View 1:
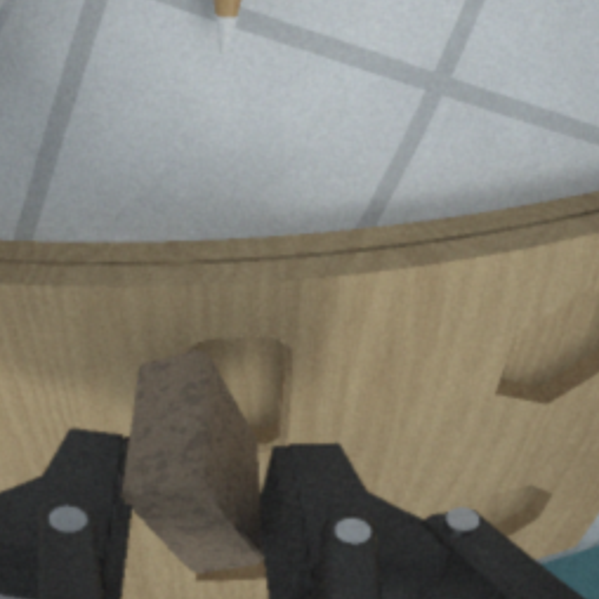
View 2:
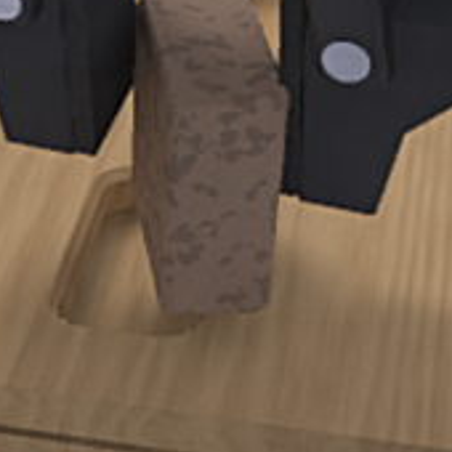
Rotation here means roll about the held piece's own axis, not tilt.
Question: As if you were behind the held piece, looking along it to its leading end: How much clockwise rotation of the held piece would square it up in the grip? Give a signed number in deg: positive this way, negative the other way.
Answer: 27
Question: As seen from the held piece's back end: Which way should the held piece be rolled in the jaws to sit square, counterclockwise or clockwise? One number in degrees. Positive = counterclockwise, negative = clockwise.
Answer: -27
